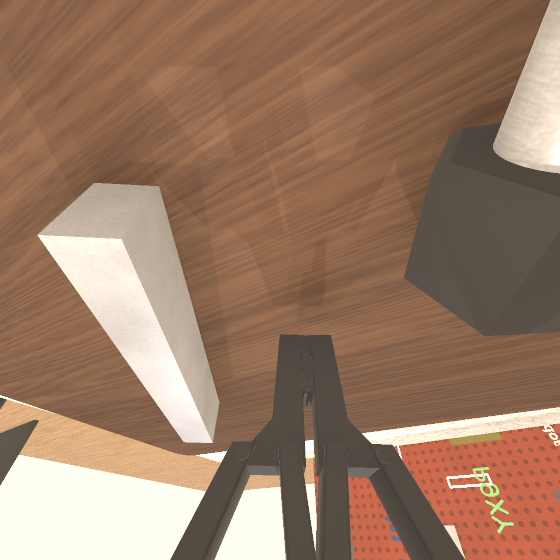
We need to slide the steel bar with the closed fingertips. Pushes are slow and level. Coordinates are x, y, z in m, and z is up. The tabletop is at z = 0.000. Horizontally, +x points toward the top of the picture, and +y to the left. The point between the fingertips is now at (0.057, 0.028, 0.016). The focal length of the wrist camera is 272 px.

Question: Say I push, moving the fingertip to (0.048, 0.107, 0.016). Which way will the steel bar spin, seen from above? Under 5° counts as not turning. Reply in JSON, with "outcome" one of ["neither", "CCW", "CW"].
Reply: {"outcome": "CCW"}

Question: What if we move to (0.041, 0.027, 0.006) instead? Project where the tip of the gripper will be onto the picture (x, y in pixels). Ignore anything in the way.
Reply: (303, 344)
